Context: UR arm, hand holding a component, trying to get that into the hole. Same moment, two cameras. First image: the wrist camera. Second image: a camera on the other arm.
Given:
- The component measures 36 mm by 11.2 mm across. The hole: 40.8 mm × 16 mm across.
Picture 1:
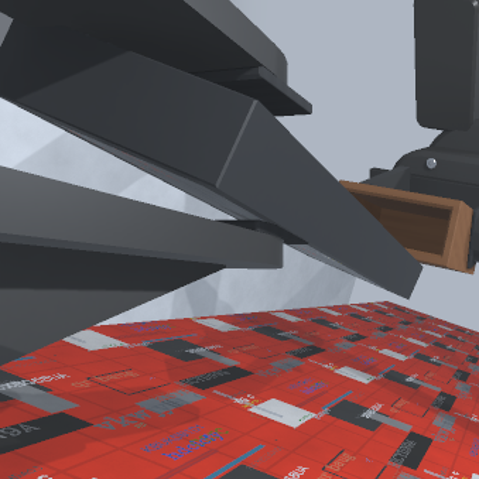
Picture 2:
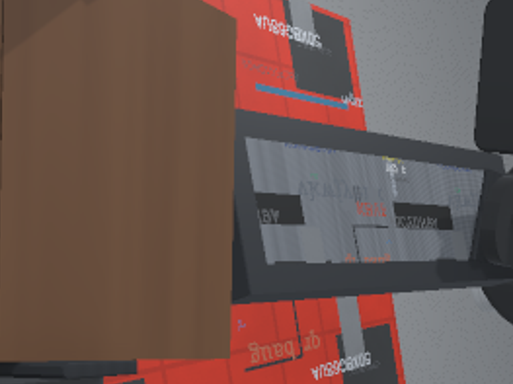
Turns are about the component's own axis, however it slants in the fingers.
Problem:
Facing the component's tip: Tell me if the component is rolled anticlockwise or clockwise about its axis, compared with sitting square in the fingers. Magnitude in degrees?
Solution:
21° anticlockwise
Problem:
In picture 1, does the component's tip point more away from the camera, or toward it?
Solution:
away
